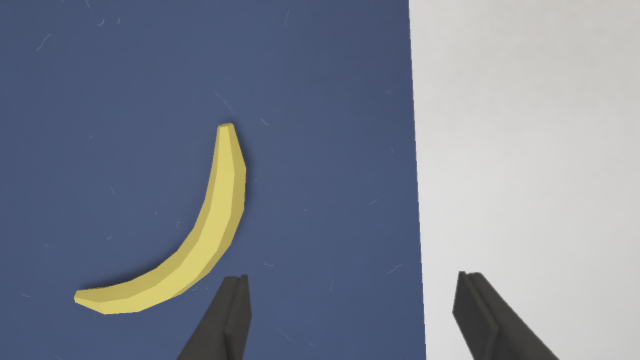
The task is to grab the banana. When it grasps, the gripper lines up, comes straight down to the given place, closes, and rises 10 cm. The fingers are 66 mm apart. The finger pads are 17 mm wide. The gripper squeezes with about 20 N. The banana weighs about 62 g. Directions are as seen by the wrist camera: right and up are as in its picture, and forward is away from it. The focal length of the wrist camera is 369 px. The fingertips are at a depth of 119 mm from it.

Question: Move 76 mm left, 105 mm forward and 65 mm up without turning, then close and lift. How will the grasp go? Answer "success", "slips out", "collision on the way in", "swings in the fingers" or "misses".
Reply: success
